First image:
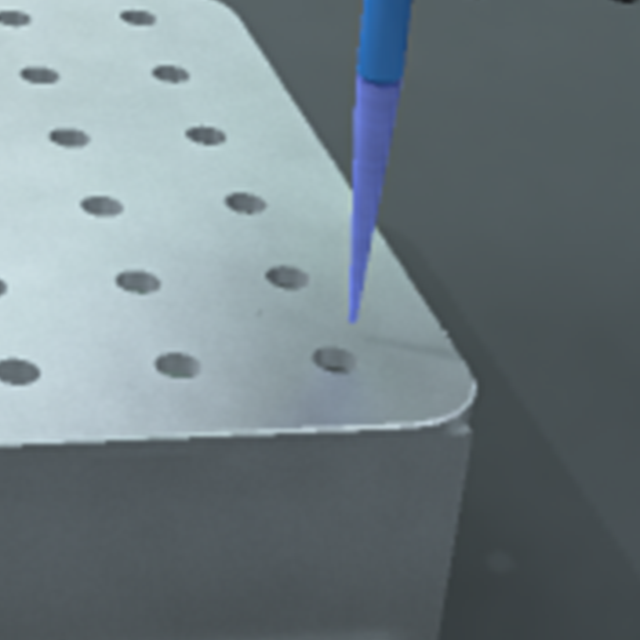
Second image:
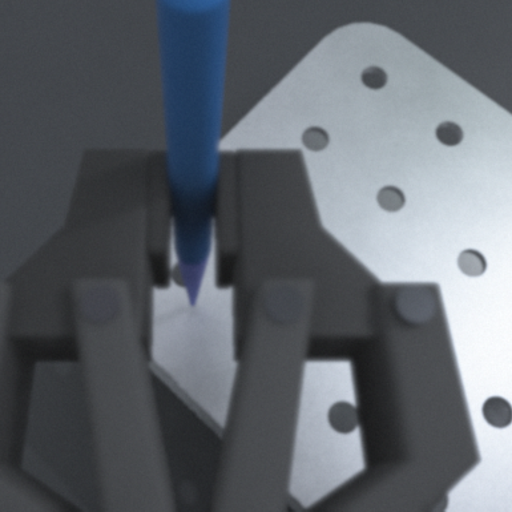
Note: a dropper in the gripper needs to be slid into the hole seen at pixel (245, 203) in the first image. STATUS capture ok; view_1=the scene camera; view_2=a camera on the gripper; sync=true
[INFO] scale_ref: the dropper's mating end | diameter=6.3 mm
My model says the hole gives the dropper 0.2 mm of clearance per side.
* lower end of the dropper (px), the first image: (352, 320)
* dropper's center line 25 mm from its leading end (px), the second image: (192, 270)

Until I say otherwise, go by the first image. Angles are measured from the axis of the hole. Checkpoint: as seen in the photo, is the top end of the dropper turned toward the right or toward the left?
left

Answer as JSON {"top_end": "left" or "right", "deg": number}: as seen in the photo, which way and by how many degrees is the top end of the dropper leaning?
{"top_end": "left", "deg": 2}

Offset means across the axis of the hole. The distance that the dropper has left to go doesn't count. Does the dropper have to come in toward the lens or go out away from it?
out

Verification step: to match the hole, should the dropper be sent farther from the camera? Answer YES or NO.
YES
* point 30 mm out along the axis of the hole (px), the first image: (268, 27)
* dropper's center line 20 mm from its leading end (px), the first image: (366, 195)

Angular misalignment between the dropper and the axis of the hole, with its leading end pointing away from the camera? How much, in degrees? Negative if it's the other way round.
1
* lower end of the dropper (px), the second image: (192, 303)
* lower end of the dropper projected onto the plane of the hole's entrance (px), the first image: (350, 335)
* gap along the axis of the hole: 2.4 mm
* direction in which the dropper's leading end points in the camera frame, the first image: [-0.06, 0.93, 0.36]
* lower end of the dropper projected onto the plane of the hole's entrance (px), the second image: (193, 305)
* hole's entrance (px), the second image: (343, 417)

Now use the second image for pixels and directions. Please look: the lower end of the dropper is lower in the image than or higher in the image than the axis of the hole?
higher

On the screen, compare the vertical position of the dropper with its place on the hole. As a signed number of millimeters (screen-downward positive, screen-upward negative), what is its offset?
-23.9 mm
